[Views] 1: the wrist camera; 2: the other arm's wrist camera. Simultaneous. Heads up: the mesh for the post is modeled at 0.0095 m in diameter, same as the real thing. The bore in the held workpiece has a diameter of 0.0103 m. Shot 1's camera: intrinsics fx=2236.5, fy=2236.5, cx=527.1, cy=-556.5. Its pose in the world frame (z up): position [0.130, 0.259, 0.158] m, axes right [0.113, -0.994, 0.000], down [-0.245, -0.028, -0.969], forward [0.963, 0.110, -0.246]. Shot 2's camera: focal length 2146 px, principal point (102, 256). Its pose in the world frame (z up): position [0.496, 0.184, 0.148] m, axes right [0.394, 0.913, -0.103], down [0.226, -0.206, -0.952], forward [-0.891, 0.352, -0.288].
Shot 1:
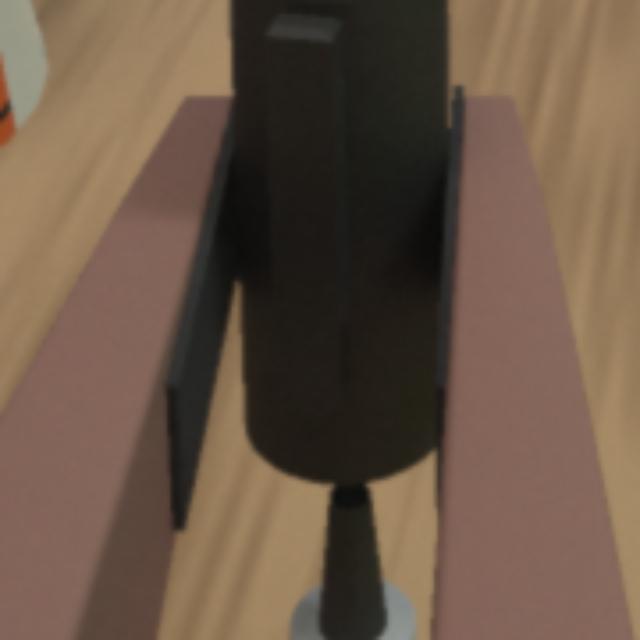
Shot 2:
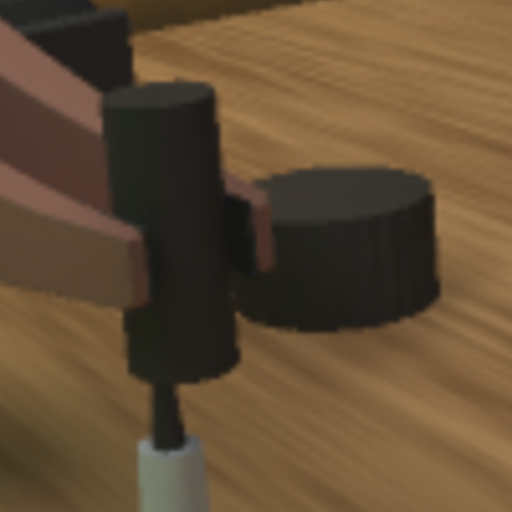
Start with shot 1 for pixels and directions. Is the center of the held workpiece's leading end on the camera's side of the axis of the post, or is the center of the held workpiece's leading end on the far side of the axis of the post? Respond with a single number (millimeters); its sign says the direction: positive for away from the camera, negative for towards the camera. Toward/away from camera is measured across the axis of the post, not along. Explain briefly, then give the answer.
Shot 1: bottom at (348, 416), post at (350, 494)
Shot 2: bottom at (184, 366), post at (161, 372)
Let g be the gap along the axis, d the offset away from shot 1's camera, and s the offset to the right in shot 1
s ≈ 0.0 mm
In shot 1 it looks 4.9 mm out along the axis: 0.77 g + 0.63 d = 4.9
In shot 2 it looks 0.5 mm out along the axis: 0.94 g - 0.28 d - 0.19 s = 0.5
Solving: g = 2.1 mm, d = 5.2 mm
So: 5.2
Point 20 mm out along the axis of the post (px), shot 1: (344, 230)
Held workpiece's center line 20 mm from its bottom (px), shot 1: (342, 157)
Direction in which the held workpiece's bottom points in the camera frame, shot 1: [0.00, 0.97, 0.25]
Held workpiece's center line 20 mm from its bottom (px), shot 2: (169, 215)
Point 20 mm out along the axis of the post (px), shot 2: (146, 223)
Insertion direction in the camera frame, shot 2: [0.10, 0.95, 0.29]
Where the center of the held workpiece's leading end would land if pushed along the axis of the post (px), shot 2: (185, 381)
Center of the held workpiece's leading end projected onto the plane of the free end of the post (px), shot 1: (349, 442)
